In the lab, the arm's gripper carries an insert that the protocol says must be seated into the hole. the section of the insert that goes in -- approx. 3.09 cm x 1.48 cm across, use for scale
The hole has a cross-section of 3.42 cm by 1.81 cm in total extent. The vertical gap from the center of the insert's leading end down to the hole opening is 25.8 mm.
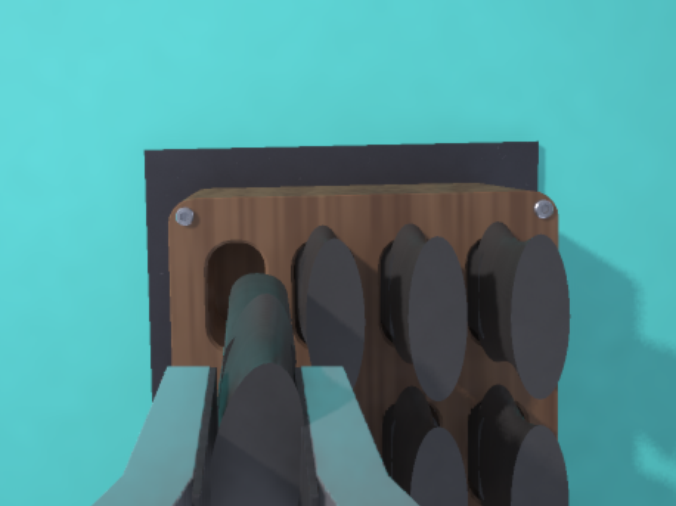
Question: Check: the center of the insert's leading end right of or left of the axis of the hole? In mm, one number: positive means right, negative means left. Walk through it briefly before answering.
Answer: Tip at (254, 325), hole at (236, 297)
Gap along the axis ≈ 25.8 mm
Pushed straight in, it lands at (255, 298)
Its miss has a component of 18.3 px right
Scale that way ≈ 3.21 px/mm
Offset = 18.3 / 3.21 = 5.7 mm
So: 5.7
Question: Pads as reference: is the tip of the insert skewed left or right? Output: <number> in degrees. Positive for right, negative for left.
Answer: 0
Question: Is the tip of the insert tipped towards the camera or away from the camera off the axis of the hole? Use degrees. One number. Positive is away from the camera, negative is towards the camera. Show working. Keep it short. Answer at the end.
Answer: If it were straight, the insert would be seen about 19° from end-on
It's seen about 29° from end-on
Its back end leans 29 - 19 = 10° away from the camera, so its tip points towards the camera
So: -10
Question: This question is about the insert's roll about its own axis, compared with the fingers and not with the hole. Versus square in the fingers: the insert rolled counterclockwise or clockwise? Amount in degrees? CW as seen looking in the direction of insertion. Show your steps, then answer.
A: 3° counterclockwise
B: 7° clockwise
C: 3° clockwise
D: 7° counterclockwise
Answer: Across its tip, its midline runs from (228, 323) to (281, 328)
Square in the fingers, that would run from (227, 325) to (281, 325)
So it's rolled about 7° clockwise
So: B
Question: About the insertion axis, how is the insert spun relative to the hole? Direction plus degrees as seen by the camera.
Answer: CW 8°
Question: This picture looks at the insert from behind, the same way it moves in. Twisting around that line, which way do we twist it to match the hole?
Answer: Counterclockwise.
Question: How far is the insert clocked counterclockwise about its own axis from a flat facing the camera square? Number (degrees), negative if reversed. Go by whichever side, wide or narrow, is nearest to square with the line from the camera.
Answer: -7
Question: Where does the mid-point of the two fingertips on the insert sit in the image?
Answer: (255, 408)
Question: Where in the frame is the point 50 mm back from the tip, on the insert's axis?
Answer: (255, 475)
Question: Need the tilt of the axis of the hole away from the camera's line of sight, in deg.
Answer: 16°
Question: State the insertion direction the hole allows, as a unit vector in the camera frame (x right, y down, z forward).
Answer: [0.00, -0.04, 1.00]
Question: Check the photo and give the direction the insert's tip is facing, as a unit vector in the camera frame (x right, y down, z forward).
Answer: [0.00, -0.22, 0.98]
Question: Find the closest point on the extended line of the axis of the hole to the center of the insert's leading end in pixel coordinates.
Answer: (233, 325)
